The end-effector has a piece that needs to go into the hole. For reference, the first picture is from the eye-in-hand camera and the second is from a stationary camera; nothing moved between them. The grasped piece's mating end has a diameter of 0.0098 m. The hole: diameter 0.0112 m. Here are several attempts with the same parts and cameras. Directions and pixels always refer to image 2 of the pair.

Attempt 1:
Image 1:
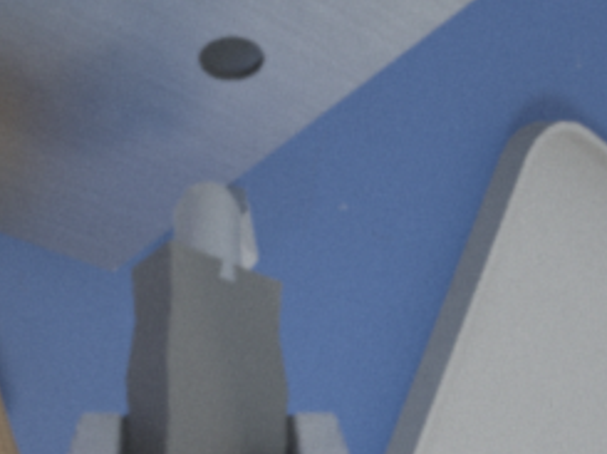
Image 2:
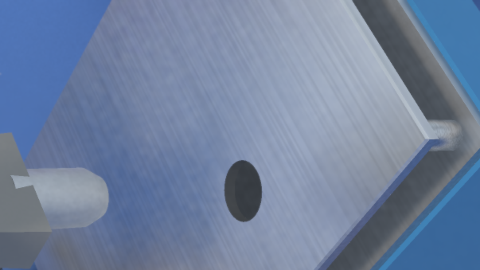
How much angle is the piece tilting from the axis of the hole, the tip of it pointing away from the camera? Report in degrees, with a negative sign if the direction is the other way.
0
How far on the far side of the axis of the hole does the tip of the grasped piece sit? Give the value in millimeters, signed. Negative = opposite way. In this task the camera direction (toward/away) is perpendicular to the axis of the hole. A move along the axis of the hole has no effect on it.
4
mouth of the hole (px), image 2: (242,191)
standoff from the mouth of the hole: 27 mm

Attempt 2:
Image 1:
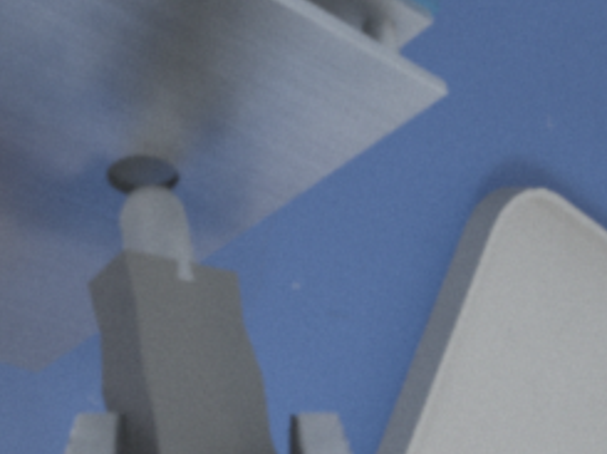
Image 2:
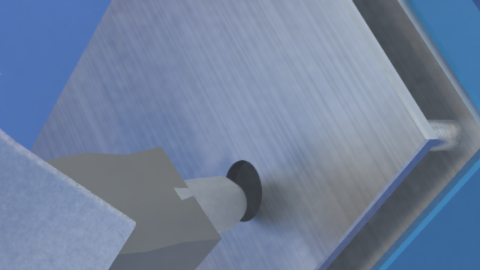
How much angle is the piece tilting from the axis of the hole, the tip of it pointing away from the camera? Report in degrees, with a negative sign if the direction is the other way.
10
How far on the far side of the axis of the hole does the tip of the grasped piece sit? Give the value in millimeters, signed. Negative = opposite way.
0
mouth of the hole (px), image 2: (242,191)
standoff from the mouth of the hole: 3 mm

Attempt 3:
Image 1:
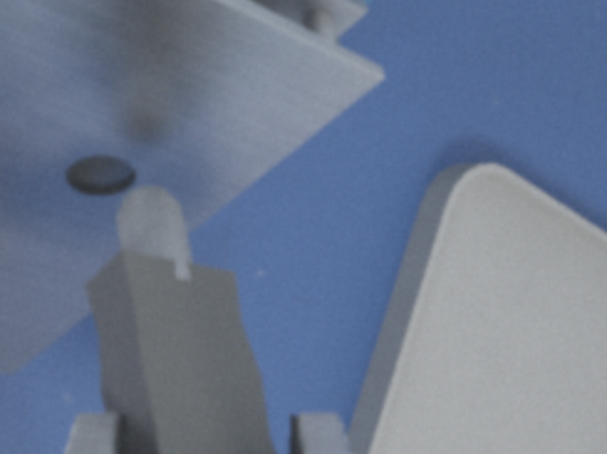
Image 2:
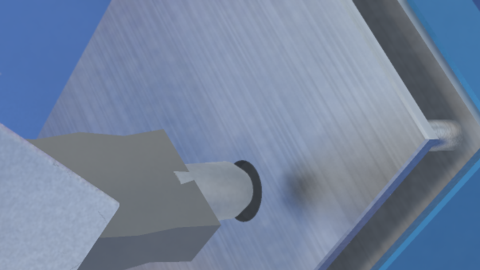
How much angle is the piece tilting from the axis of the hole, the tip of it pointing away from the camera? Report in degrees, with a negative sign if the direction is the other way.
7
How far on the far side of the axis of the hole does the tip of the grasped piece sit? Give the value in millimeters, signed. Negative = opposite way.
-7
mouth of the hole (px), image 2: (242,191)
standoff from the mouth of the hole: 6 mm

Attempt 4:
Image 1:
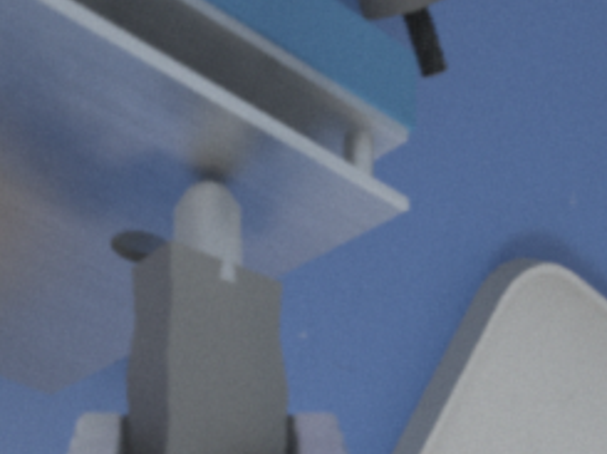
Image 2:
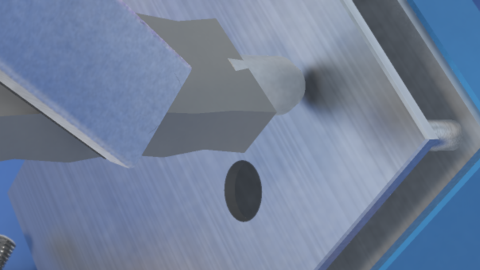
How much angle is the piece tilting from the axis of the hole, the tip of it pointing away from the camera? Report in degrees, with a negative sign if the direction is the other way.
7
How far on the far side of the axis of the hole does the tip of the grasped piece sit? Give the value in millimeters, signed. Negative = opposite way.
-16
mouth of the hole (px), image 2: (242,191)
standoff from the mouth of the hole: 2 mm

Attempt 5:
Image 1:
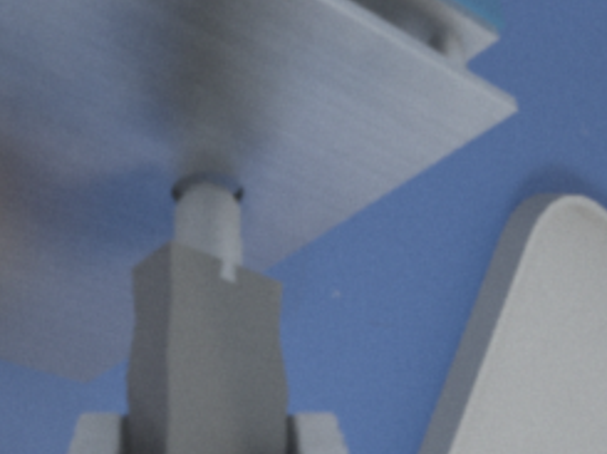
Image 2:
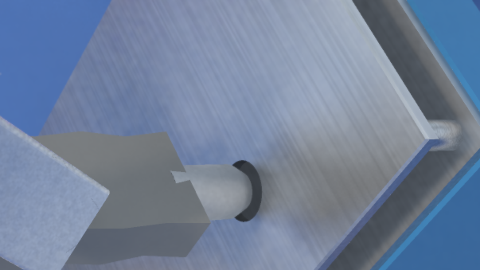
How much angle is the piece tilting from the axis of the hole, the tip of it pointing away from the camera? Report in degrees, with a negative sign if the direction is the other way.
0
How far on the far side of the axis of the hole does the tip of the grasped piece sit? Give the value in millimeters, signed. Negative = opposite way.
0
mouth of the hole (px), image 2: (242,191)
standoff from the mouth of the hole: 1 mm
